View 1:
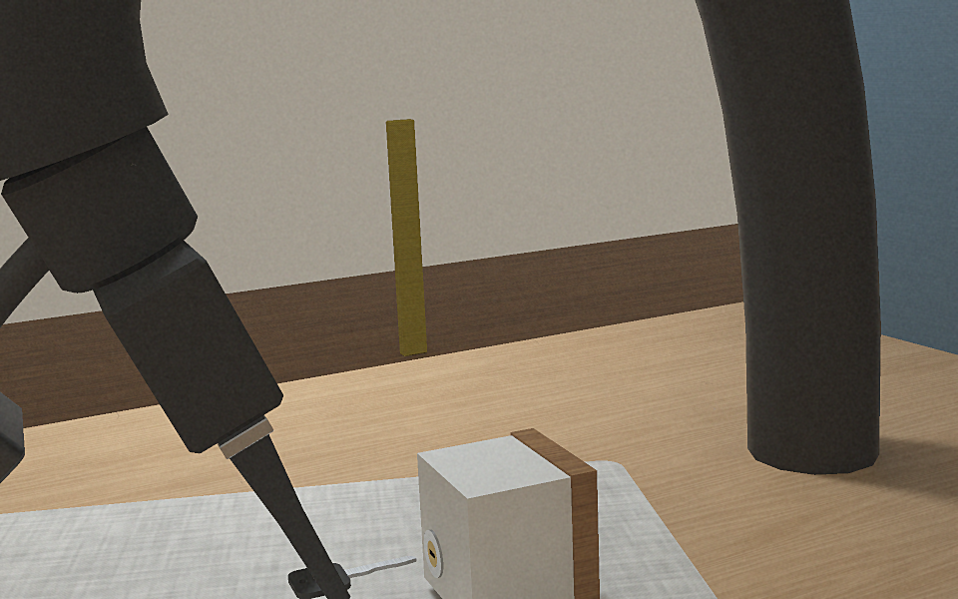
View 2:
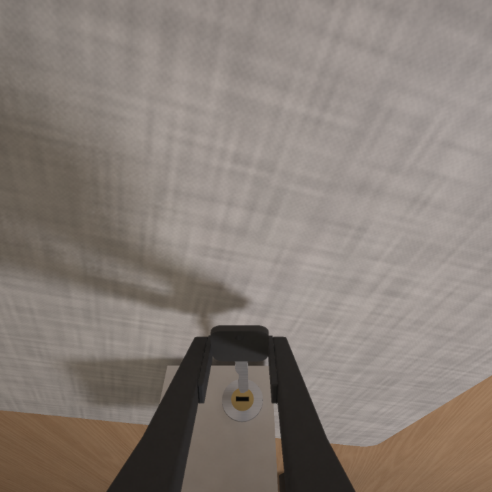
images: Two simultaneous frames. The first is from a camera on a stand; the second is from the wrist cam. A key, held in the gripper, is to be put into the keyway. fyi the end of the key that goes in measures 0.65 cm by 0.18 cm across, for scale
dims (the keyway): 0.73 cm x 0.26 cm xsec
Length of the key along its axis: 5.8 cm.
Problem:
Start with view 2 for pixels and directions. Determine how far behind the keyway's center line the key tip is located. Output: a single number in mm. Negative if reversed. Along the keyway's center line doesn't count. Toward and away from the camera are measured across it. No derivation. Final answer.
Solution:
0.7
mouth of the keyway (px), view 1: (432, 554)
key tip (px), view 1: (415, 559)
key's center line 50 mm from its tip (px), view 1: (310, 582)
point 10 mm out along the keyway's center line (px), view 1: (412, 558)
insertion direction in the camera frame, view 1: [0.92, -0.13, 0.37]
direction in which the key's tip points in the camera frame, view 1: [0.92, -0.13, 0.37]
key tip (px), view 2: (242, 391)
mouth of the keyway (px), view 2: (242, 398)
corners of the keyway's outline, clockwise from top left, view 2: (235, 396), (249, 396), (249, 401), (235, 401)
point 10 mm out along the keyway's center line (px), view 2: (242, 390)
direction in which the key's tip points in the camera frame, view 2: [0.00, 0.75, 0.66]
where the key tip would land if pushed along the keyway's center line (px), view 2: (242, 397)
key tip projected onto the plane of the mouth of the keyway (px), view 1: (432, 555)
